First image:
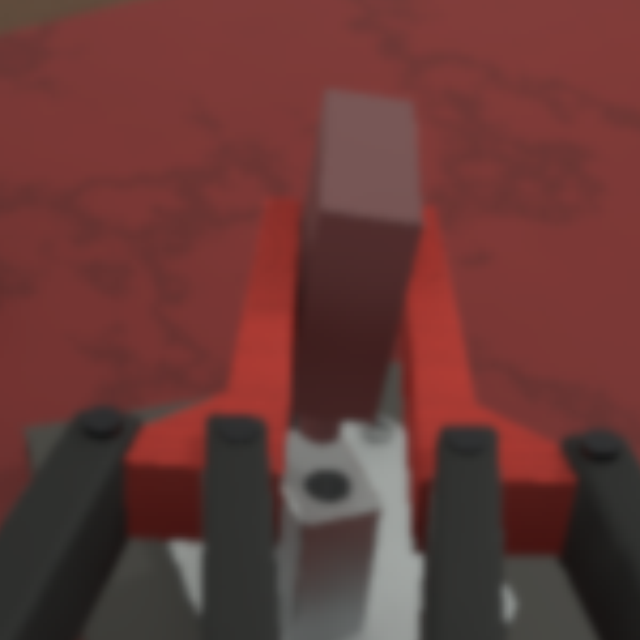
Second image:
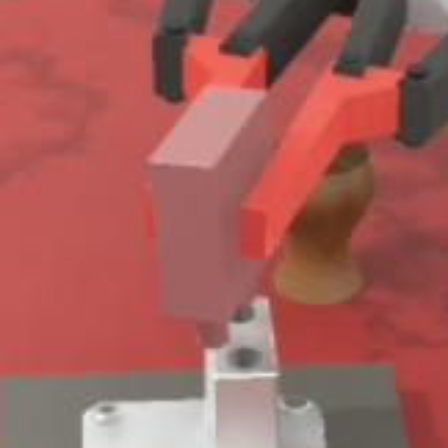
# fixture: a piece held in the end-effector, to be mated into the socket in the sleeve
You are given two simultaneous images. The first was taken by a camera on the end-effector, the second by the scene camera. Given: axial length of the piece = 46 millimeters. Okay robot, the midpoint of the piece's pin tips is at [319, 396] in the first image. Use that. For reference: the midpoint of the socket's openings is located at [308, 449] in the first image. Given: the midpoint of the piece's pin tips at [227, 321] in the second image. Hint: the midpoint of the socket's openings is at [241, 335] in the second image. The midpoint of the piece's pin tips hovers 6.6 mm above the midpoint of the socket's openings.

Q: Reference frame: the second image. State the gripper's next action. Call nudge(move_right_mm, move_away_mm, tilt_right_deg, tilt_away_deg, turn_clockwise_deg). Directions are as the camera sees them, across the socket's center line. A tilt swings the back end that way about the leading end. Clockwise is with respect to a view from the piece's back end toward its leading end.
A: nudge(3.0, 4.9, 5, -2, -22)
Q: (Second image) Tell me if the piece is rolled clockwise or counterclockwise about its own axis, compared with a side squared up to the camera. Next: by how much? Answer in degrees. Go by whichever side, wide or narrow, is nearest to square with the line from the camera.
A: Clockwise, 21 degrees
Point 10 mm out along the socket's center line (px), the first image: [312, 402]
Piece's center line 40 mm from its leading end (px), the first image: [363, 185]
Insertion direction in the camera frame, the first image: [-0.08, 0.91, 0.42]
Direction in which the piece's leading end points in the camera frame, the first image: [-0.17, 0.89, 0.42]
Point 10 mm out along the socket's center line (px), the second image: [241, 295]
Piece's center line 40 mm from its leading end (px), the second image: [211, 150]
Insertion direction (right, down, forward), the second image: [-0.06, 0.85, 0.53]
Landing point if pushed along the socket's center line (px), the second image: [227, 347]
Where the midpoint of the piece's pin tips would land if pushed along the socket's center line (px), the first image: [317, 427]
